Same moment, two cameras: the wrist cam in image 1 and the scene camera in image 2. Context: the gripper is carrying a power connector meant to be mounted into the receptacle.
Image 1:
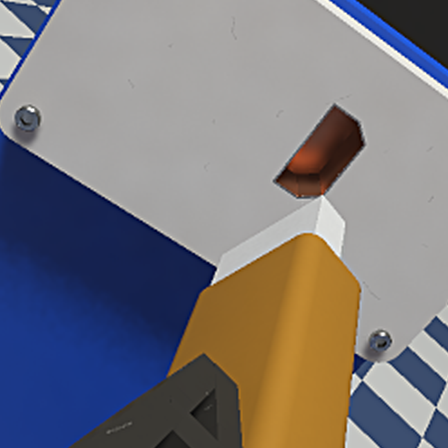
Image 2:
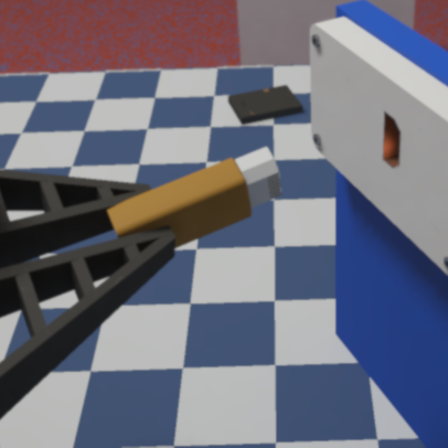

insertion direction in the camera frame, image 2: [0.88, -0.26, 0.39]
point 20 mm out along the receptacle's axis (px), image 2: (336, 160)
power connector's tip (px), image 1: (290, 247)
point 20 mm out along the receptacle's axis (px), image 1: (332, 204)
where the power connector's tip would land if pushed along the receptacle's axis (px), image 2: (379, 140)
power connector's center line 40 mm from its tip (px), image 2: (150, 225)

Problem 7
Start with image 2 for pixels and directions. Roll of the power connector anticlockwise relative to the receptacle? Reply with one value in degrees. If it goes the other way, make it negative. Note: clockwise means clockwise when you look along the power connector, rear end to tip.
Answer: -16
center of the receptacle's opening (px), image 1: (323, 157)
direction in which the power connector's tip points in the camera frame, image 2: [0.90, -0.36, 0.23]

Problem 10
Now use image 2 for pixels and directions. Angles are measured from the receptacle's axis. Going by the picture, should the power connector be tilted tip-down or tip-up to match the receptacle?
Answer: tip-down

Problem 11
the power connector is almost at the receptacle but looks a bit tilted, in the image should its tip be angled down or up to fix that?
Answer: its tip should be angled down.
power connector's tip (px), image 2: (275, 173)

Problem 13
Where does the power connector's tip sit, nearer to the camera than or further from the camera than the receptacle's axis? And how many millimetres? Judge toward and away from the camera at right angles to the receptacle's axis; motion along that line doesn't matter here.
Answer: further, 7.1 mm

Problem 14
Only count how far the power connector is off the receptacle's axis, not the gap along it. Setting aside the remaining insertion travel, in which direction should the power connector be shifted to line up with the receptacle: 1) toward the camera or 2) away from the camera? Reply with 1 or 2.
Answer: 1
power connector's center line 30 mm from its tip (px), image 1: (250, 402)
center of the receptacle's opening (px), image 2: (391, 142)

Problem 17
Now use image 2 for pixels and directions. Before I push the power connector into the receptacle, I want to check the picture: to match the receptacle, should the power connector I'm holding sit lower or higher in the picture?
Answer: lower

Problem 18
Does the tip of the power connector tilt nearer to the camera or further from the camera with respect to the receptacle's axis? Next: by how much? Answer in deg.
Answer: nearer, 10°
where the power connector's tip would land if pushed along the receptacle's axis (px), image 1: (283, 148)
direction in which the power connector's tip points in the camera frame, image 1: [0.17, -0.48, 0.86]

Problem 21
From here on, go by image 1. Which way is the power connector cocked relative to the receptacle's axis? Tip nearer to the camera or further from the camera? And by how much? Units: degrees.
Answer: nearer, 4°

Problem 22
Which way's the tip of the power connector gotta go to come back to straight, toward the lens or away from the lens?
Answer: Away
